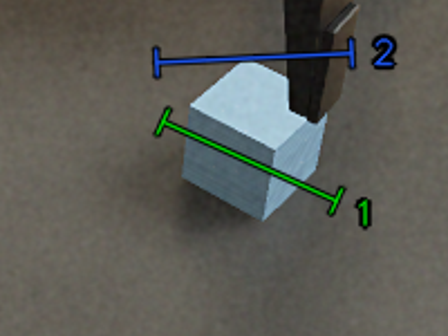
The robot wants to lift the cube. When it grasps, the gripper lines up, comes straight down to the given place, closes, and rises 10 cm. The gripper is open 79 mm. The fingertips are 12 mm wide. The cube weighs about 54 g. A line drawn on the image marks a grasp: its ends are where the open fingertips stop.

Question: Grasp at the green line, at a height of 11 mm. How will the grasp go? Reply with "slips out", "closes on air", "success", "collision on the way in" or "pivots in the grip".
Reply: success
